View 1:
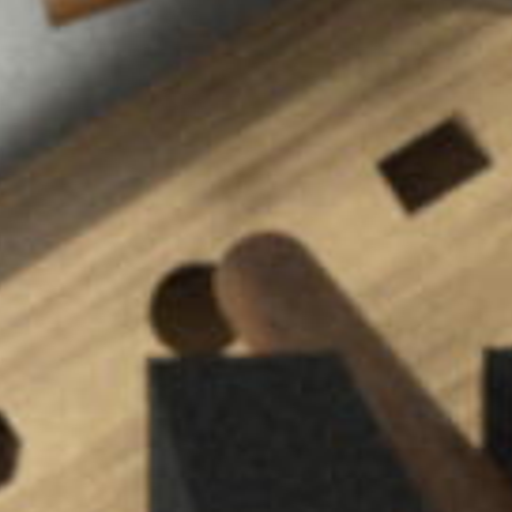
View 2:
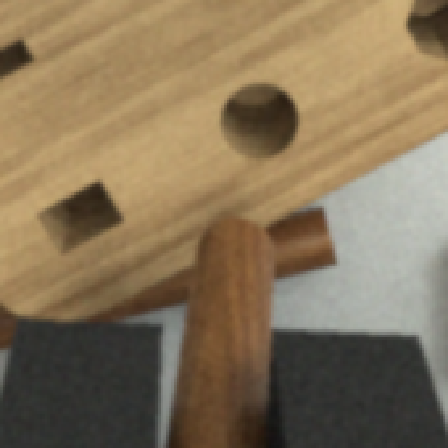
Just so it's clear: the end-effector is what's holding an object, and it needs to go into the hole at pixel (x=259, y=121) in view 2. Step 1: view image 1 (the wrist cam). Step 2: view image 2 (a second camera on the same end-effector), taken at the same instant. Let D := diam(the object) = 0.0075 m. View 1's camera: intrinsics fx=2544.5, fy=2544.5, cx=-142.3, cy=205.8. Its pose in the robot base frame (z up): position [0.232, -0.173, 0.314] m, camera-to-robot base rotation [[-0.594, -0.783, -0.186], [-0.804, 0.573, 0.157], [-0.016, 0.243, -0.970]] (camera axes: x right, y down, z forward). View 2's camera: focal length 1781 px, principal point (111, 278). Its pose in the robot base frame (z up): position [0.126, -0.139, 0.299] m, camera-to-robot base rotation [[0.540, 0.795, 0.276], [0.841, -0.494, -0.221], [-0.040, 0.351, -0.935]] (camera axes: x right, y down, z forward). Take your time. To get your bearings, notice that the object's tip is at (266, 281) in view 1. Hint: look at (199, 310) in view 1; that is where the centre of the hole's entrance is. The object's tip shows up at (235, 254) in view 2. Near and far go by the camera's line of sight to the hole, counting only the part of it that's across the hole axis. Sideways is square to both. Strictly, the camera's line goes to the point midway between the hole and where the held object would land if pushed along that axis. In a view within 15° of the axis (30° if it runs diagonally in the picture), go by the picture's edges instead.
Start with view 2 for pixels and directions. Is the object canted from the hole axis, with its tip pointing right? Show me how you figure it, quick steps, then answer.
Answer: Tip at (235, 254)
30 mm back along its center line: (222, 383)
If it were straight, that would be at (244, 383)
The difference has a component of 22.3 px left
At about 12.67 px/mm, that's 22.3 / 12.67 = 1.8 mm
Its back end leans asin(1.8 / 30) = 3° that way, so its tip points right
=> Yes
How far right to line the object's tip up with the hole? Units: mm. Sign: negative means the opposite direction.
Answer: +3.8
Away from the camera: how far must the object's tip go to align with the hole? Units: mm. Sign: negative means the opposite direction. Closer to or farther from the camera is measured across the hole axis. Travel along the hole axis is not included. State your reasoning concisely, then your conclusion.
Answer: View 2: tip at (235, 254), hole at (259, 121)
View 1: tip at (266, 281), hole at (199, 310)
Let g be the gap along the axis, d the offset away from view 2's camera, and s the offset to the right in view 2
s ≈ -3.8 mm
In view 2 it looks 12.1 mm out along the axis: 0.27 g + 0.96 d + 0.04 s = 12.1
In view 1 it looks -0.2 mm out along the axis: 0.3 g - 0.93 d - 0.19 s = -0.2
Solving: g = 19.5 mm, d = 7.3 mm
=> -7.3
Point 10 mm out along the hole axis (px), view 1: (214, 347)
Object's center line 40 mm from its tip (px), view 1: (409, 472)
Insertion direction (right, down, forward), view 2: [0.04, -0.35, 0.94]
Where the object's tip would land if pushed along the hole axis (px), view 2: (230, 192)
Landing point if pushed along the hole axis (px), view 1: (232, 213)
